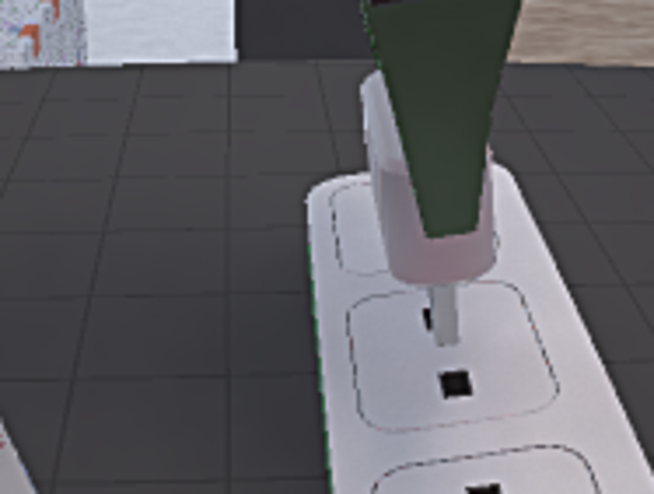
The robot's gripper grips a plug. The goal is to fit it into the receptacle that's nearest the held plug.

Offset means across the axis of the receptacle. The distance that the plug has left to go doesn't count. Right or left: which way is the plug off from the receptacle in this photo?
It's off to the left.

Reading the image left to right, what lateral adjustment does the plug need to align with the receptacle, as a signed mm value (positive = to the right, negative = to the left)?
+1 mm
